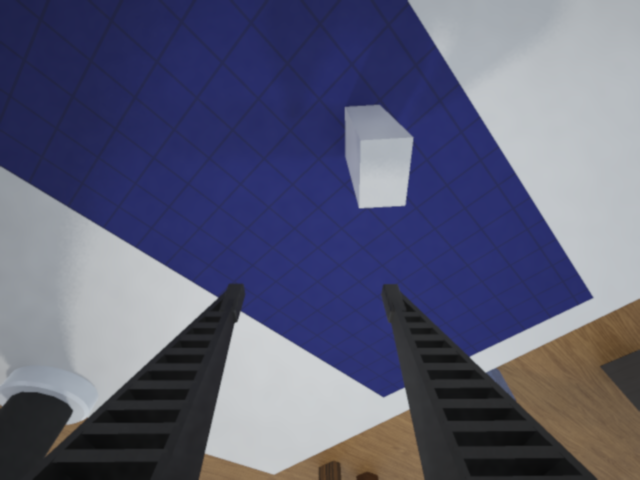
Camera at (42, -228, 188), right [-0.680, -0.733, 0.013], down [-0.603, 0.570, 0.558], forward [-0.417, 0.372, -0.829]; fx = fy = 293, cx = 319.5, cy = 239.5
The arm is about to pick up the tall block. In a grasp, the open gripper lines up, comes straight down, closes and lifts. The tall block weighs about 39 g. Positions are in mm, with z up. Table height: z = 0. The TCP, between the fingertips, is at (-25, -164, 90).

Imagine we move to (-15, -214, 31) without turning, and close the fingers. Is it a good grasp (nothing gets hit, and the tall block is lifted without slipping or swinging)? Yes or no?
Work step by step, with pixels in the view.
Open fingertips: (310, 156) and (424, 157)
Their height above the table: 31 mm
Way in: clear.
The fingers overlap it by 41 mm from their tips.
Width at the pads: 20 mm
Once gripped, the pads press on it head-on.
Weight: about 39 g
Center of mass: (370, 149), 5 mm horizontally from the middle of where it's gripped
The pads can hold that.
Answer: Yes
